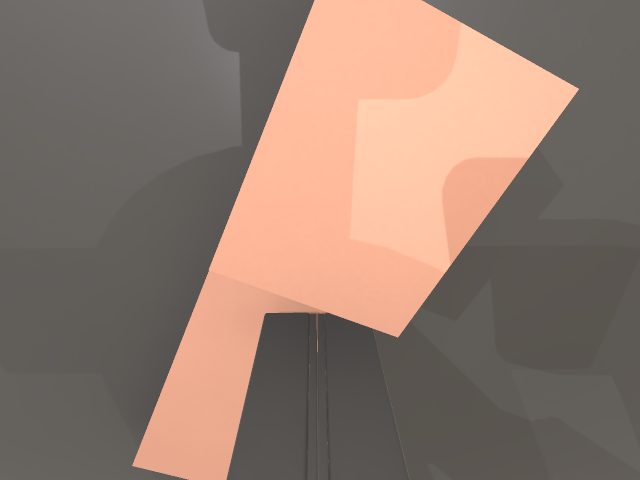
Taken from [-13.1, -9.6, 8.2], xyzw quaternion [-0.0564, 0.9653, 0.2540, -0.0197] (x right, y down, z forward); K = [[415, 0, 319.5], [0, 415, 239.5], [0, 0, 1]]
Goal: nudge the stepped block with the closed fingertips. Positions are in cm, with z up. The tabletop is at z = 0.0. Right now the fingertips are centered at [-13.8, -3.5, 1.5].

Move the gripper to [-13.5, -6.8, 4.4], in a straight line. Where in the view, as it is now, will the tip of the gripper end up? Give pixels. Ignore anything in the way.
[323, 292]

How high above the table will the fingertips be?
4.4 cm

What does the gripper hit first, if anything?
The stepped block

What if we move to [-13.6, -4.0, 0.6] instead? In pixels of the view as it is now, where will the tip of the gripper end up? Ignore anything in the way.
[308, 291]
